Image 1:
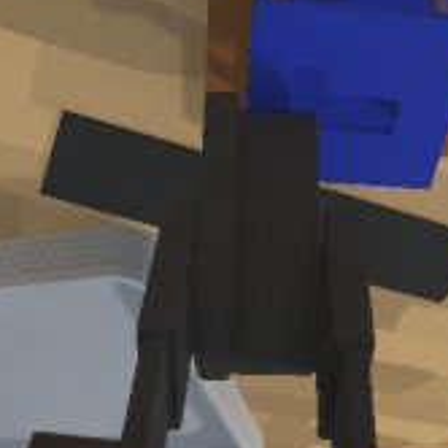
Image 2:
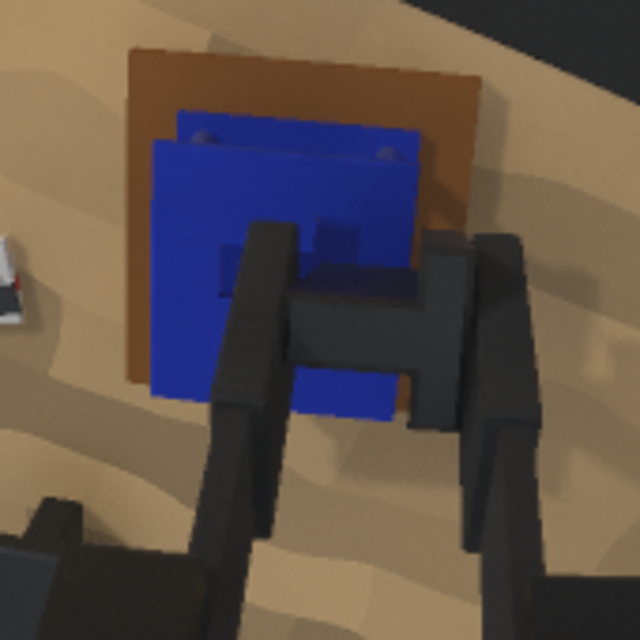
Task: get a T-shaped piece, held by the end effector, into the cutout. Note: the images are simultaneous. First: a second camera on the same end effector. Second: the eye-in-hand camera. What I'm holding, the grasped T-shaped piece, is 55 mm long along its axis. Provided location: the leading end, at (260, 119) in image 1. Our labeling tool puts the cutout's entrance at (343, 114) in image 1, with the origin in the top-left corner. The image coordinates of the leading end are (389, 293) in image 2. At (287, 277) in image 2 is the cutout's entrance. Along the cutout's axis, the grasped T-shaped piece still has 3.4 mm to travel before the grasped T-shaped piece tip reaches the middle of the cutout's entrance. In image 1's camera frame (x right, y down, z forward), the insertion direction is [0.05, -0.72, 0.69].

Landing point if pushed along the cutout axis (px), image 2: (390, 286)
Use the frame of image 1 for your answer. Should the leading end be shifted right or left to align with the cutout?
Right
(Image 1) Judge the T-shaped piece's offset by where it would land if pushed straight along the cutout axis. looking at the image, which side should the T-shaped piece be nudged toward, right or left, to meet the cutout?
right
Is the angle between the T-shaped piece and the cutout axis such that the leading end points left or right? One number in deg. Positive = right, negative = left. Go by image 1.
0
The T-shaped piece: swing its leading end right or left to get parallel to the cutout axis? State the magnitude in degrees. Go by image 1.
0°
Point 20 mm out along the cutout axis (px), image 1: (348, 178)
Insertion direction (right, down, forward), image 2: [0.07, -0.31, 0.95]
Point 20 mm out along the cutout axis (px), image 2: (273, 325)
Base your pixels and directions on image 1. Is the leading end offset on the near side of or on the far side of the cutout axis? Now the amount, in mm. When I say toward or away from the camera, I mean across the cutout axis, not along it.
2.0 mm to the near side
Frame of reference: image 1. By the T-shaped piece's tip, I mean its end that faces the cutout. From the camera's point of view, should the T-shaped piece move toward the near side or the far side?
Toward the far side.
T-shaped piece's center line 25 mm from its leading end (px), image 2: (384, 309)
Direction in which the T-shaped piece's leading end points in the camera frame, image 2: [0.08, 0.00, 1.00]
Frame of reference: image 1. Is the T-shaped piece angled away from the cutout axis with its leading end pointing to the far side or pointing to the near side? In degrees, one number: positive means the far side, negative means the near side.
-18
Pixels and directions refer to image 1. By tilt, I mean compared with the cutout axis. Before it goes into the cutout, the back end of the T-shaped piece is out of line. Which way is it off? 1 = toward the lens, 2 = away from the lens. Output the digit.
2
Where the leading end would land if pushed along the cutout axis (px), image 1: (261, 109)
